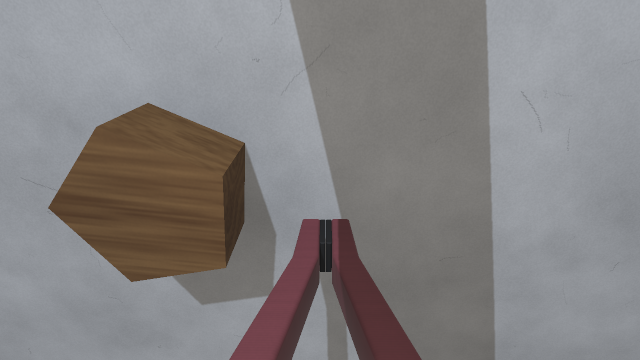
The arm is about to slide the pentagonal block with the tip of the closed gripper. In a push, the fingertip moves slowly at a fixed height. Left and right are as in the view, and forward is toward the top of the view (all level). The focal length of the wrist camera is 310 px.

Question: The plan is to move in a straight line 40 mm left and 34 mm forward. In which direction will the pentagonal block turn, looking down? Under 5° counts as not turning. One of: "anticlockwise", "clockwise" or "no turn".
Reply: anticlockwise
